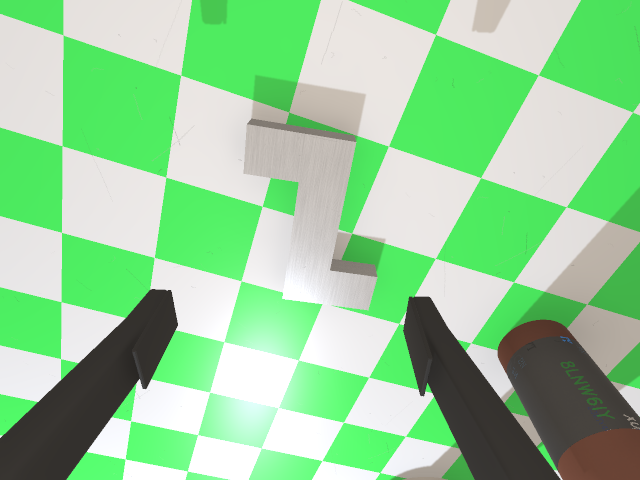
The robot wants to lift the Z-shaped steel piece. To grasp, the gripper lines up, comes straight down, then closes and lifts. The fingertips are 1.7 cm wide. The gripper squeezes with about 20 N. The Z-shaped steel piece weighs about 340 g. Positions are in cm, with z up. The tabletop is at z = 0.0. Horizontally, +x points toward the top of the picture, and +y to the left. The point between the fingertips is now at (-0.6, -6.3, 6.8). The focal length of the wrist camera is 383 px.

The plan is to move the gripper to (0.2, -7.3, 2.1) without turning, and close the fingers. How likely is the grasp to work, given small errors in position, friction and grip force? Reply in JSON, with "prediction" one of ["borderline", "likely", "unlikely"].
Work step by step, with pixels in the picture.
Open fingertips: (225, 233) and (409, 238)
Their height above the table: 2.1 cm
Way in: clear.
Between the pads: nothing. They close 0.8 cm short of it.
Answer: {"prediction": "unlikely"}
